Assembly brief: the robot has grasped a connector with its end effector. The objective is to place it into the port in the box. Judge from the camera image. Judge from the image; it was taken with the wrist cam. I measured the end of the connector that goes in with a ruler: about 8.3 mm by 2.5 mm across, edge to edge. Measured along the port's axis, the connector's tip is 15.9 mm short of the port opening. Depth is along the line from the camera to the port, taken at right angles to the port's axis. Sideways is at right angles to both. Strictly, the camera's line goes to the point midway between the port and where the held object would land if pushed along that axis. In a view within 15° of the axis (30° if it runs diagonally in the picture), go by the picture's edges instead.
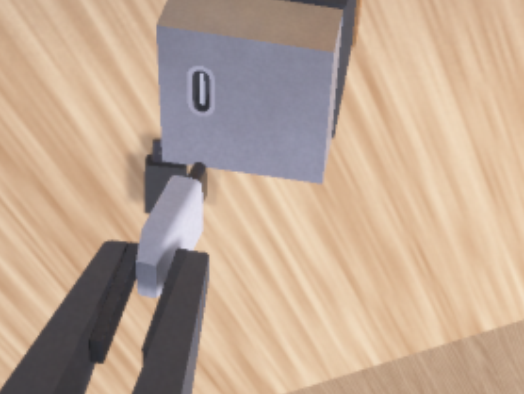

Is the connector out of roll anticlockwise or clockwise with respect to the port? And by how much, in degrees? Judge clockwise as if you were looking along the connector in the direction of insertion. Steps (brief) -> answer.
Across its leading end, its midline runs from (193, 178) to (207, 181)
Matched to the port, that would run from (193, 178) to (207, 181)
So it's rolled about 0°
Final answer: 0°
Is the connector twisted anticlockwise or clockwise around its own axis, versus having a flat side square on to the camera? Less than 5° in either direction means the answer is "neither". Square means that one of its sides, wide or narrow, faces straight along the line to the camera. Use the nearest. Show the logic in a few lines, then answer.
Across its leading end, its midline runs from (193, 178) to (207, 181)
Square to the camera, that would run from (194, 176) to (206, 183)
So it's rolled about 22° anticlockwise
Final answer: Anticlockwise
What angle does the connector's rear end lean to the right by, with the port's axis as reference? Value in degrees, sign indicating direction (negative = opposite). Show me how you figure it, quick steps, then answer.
Leading end at (200, 179)
20 mm back along its center line: (162, 251)
If it were straight, that would be at (176, 254)
The difference has a component of 14.5 px to the left
At about 6.26 px/mm, that's 14.5 / 6.26 = 2.3 mm
Its rear end leans asin(2.3 / 20) = 7° that way, so its leading end points to the right
Final answer: -7
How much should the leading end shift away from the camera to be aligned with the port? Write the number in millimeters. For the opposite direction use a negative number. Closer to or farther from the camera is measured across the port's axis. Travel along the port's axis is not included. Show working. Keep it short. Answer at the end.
Leading end at (200, 179), port at (201, 91)
Gap along the axis ≈ 15.9 mm
Pushed straight in, it lands at (217, 127)
Its miss has a component of 28.5 px further from the camera
Scale that way ≈ 4.35 px/mm
Offset = 28.5 / 4.35 = 6.6 mm
Final answer: -6.6
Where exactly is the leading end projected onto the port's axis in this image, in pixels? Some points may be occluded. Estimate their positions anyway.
(182, 142)
